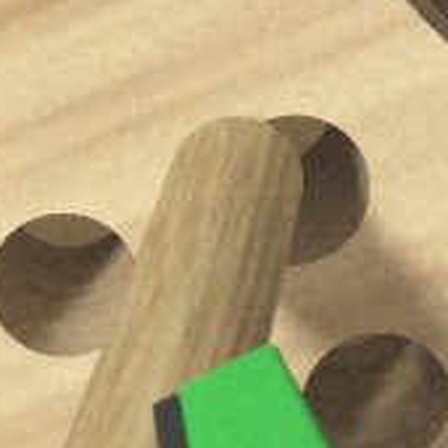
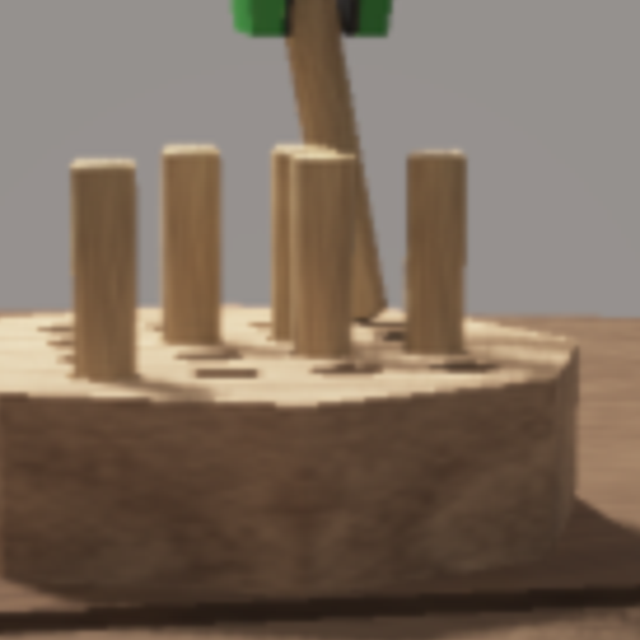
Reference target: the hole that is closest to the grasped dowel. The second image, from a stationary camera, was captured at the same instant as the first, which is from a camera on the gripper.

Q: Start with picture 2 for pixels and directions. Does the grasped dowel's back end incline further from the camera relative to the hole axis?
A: no

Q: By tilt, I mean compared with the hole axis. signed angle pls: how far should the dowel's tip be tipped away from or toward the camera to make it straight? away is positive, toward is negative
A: -3°

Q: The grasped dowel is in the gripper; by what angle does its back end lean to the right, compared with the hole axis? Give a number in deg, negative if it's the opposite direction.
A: -10

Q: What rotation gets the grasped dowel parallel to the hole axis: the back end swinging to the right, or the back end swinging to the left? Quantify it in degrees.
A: right, 10°

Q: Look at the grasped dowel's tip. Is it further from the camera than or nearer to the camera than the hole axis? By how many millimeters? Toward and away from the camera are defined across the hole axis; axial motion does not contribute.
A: further, 3 mm

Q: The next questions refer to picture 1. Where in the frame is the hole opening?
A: (291, 192)

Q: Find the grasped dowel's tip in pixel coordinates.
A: (236, 177)

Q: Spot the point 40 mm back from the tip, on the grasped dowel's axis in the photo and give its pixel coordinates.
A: (183, 357)

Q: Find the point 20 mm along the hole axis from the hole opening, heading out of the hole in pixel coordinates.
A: (309, 257)

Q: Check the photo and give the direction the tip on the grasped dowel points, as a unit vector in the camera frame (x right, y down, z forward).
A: [0.20, -0.52, 0.83]

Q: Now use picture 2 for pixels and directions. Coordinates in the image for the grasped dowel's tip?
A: (361, 316)

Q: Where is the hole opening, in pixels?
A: (382, 323)

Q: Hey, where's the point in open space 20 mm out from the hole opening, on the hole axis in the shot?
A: (383, 239)

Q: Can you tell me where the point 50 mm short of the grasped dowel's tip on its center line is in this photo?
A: (325, 111)

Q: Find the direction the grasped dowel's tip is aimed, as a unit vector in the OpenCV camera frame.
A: [0.17, 0.96, 0.22]

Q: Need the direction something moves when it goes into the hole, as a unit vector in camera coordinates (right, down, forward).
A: [-0.01, 0.98, 0.18]

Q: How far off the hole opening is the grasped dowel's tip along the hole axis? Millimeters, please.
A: 1 mm

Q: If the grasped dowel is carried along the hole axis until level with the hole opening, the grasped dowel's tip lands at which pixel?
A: (361, 321)

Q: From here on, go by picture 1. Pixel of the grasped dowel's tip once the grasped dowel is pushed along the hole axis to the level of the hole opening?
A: (236, 173)

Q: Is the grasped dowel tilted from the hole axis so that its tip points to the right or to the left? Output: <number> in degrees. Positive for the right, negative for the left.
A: 10

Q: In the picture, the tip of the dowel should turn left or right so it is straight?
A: left
